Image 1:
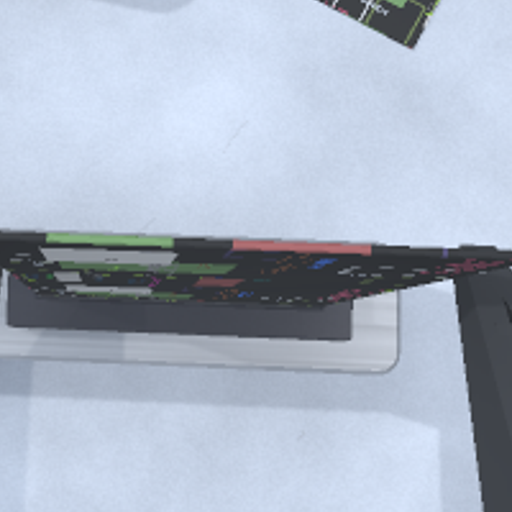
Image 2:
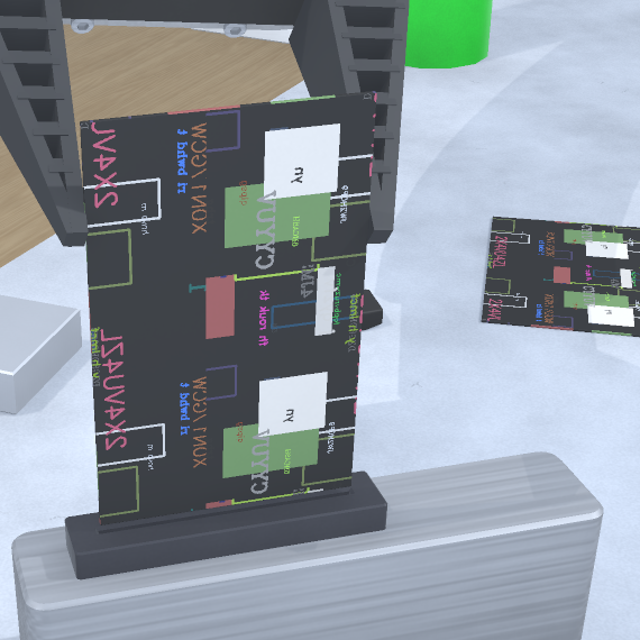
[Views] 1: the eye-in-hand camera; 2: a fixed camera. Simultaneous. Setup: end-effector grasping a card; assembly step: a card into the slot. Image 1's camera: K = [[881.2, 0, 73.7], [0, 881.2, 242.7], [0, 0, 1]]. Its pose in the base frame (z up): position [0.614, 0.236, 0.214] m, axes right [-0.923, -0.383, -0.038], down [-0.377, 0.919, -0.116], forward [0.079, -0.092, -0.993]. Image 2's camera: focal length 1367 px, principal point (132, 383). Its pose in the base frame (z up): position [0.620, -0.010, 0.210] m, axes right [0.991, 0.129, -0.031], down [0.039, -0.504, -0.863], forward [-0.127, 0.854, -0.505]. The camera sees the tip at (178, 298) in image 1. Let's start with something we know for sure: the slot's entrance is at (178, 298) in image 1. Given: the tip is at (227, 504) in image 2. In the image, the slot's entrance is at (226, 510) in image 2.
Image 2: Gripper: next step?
It's lined up and straight, so push it straight in.
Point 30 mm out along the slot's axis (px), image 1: (193, 288)
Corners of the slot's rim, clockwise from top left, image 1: (43, 289), (316, 301), (315, 307), (43, 296)
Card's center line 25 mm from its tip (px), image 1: (190, 289)
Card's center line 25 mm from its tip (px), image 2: (228, 402)
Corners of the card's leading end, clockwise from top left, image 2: (106, 522), (343, 485), (344, 487), (107, 524)
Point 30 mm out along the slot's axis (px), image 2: (227, 386)
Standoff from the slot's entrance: 1.3 mm
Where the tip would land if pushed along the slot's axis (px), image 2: (227, 510)
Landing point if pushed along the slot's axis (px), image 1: (178, 298)
